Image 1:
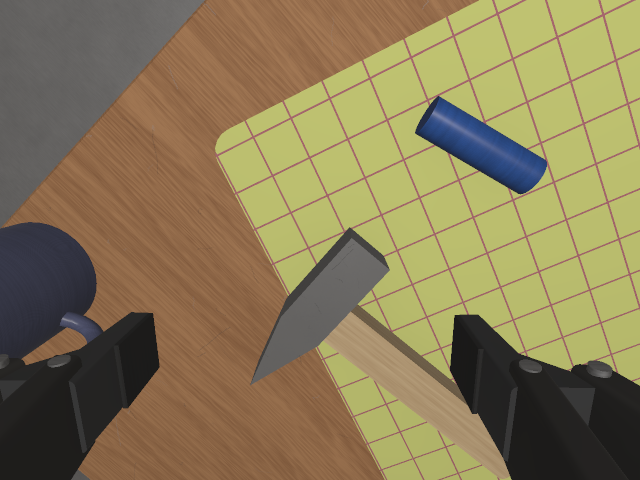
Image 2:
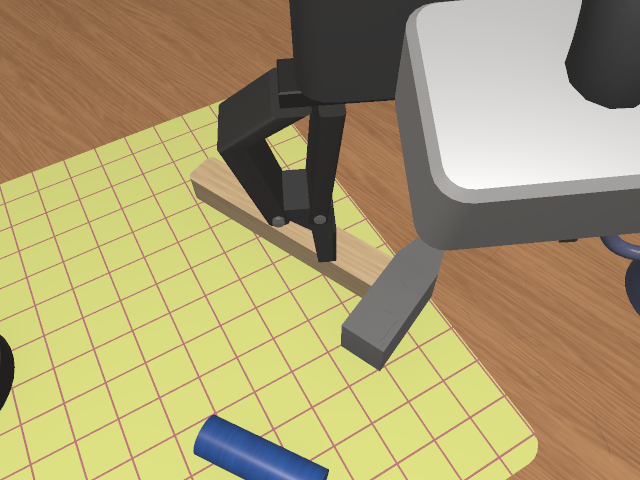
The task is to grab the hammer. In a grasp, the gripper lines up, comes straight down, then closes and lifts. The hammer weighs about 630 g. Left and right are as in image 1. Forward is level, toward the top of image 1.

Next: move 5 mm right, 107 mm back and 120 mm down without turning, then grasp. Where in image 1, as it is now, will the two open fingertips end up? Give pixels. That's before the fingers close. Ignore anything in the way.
[256, 394] and [393, 395]

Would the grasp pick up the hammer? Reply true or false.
false

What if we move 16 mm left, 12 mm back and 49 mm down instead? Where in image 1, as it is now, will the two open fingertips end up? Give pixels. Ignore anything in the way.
[173, 310] and [381, 311]

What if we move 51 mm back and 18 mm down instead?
[189, 433] and [427, 437]

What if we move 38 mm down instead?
[197, 294] and [424, 296]

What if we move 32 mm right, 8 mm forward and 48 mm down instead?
[276, 270] and [496, 270]

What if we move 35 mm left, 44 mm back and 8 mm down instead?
[87, 433] and [339, 438]

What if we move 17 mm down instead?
[177, 317] and [437, 319]

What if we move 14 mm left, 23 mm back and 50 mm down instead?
[180, 331] and [384, 332]

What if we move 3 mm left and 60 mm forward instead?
[125, 149] and [459, 147]
